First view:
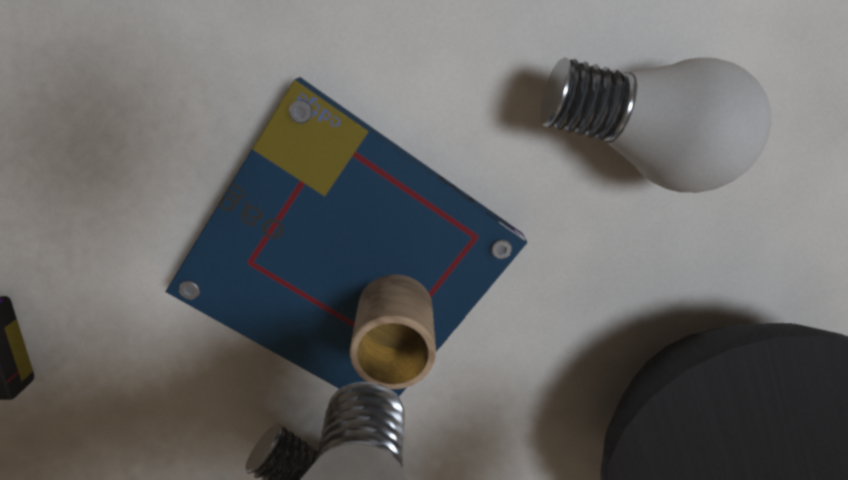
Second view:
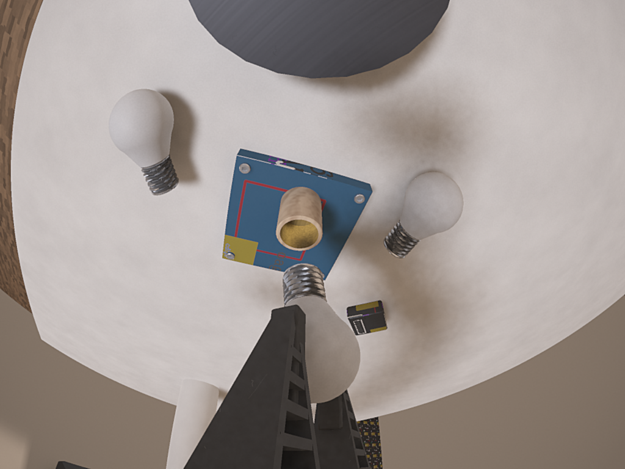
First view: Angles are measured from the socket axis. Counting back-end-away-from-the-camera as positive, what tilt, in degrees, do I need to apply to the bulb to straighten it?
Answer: -6.5 degrees

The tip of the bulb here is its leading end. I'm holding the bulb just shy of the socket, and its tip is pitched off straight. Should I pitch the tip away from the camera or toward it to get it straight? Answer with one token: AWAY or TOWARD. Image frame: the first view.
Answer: AWAY

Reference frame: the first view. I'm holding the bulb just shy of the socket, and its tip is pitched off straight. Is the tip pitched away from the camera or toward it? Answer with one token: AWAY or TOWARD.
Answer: TOWARD

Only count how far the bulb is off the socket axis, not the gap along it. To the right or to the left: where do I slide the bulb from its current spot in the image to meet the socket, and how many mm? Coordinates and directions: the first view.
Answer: To the right, 5.1 mm

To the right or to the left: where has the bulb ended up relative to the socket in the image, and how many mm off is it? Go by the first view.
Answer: To the left, 5.1 mm

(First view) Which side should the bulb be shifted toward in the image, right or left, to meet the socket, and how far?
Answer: Right, 5.1 mm

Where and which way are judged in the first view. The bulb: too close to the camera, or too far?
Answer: Too far
